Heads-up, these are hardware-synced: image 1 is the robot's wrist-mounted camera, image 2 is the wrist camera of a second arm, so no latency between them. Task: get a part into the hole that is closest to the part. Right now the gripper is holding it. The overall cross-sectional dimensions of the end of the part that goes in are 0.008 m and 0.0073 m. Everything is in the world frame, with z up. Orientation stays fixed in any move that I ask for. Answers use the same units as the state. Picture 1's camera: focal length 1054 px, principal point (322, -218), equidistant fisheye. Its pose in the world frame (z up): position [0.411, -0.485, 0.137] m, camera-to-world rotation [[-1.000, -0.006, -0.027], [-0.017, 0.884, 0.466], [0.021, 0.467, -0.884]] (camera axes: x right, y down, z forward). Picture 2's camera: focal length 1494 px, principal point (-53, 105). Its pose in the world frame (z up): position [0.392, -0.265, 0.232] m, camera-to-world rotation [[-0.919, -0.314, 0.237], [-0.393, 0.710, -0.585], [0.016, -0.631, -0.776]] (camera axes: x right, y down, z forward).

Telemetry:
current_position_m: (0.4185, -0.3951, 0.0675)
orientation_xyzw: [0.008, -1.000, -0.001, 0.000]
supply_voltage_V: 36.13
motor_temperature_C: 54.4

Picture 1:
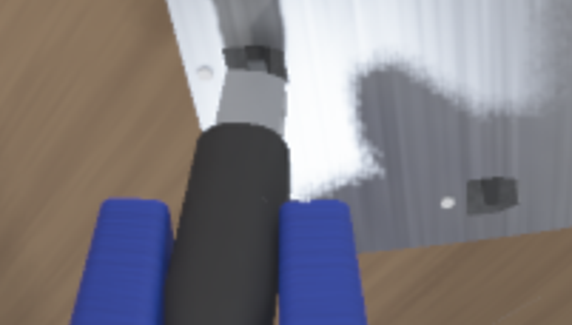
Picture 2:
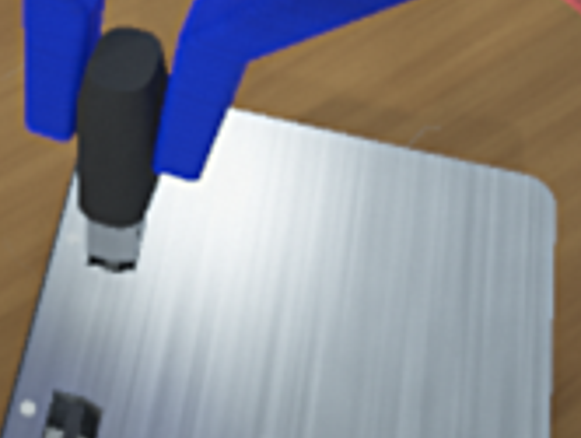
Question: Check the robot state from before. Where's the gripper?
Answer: (0.4185, -0.3951, 0.0675)
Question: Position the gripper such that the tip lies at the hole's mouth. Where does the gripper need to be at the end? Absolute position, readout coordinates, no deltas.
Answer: (0.4187, -0.3958, 0.0639)
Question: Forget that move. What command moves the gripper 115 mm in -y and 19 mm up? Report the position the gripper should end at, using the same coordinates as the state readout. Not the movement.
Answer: (0.4185, -0.5101, 0.0865)
